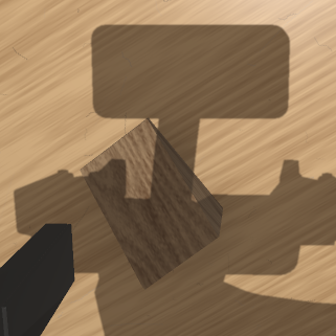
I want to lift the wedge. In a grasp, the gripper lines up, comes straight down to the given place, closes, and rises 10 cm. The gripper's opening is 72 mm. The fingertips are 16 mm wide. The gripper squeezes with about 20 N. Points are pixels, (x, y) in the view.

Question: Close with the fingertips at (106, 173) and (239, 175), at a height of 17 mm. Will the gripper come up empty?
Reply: Yes
